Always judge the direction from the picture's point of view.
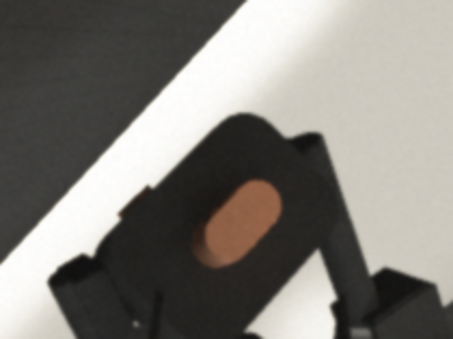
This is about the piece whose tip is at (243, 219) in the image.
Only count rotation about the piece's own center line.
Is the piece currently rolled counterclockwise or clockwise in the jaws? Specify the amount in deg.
counterclockwise, 15 degrees

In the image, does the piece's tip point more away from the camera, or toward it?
toward
